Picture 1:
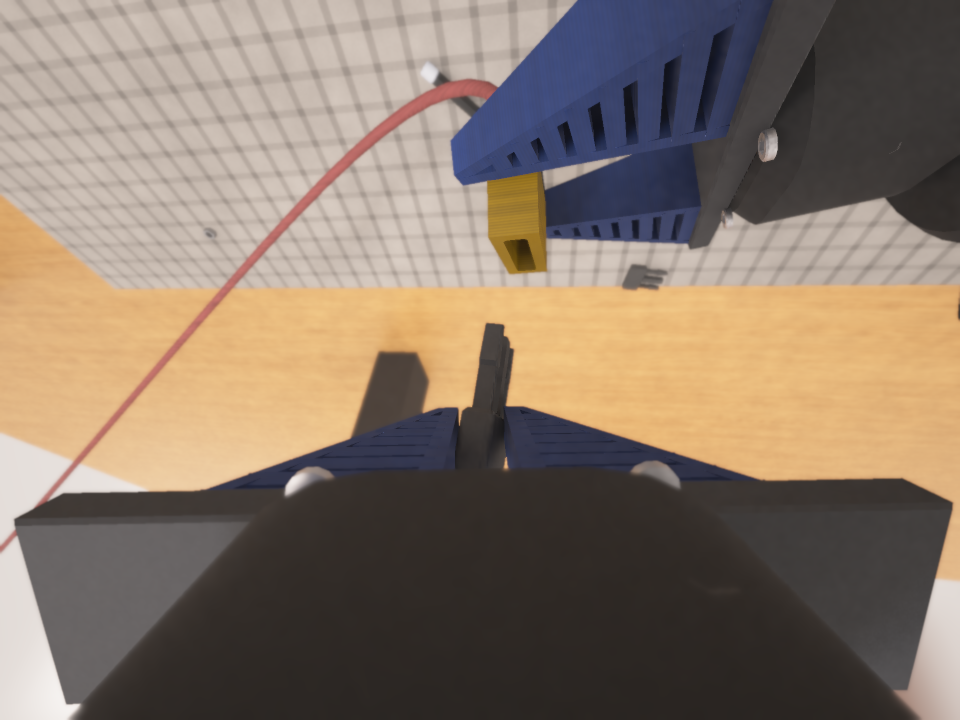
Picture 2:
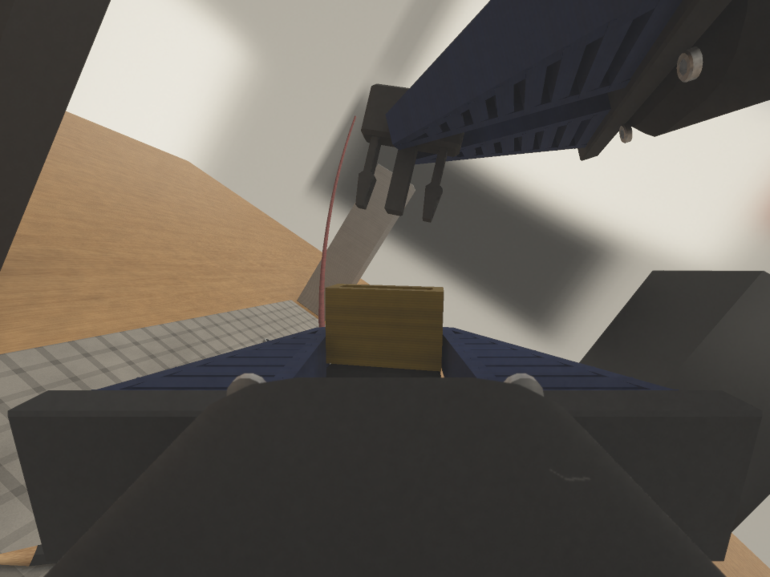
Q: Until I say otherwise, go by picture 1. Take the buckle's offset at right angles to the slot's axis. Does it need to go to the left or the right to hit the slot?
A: right
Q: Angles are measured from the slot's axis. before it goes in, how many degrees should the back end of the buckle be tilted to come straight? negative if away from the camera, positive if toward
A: -10°
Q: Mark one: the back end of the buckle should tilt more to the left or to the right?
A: right
